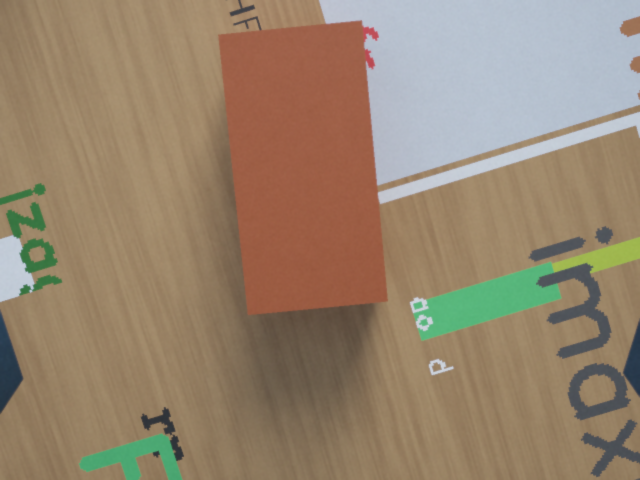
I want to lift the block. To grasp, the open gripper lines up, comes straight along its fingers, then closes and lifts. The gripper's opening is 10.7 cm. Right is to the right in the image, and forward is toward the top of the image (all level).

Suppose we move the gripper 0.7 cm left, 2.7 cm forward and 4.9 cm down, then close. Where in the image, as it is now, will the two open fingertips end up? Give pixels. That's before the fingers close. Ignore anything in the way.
(84, 190) and (504, 186)

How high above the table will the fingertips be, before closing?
2.5 cm

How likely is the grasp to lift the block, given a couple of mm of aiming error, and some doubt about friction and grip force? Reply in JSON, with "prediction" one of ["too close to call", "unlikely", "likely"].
{"prediction": "unlikely"}

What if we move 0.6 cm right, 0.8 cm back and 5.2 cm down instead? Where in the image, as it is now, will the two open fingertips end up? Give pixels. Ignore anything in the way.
(142, 323) and (546, 319)

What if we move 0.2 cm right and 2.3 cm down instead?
(80, 315) and (586, 310)

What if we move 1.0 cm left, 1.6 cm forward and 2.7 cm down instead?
(33, 236) and (524, 231)

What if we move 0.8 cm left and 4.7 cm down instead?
(80, 297) and (499, 292)

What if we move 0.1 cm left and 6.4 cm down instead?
(129, 287) and (506, 284)

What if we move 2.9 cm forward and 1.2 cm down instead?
(39, 177) and (602, 171)
